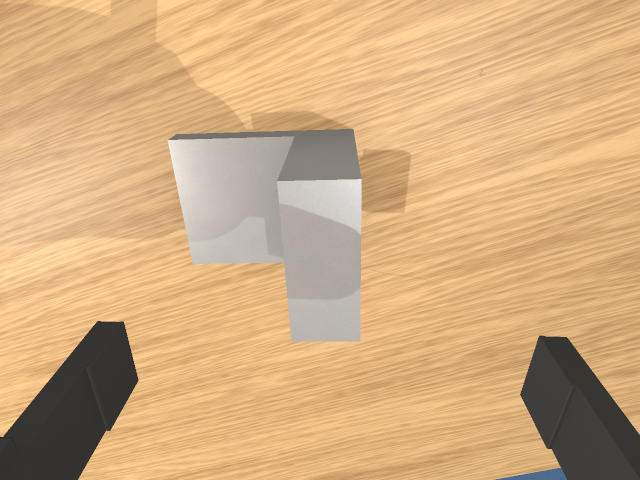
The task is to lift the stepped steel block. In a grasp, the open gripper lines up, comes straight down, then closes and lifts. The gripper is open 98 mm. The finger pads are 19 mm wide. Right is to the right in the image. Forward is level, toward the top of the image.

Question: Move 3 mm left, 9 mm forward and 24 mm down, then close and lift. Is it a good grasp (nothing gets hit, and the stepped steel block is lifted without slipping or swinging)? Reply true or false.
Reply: false

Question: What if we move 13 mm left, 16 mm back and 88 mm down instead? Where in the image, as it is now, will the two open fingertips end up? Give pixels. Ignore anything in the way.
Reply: (195, 245) and (411, 251)

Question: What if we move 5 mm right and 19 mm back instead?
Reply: (163, 407) and (529, 421)

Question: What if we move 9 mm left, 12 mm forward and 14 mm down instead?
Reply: (112, 278) and (482, 290)
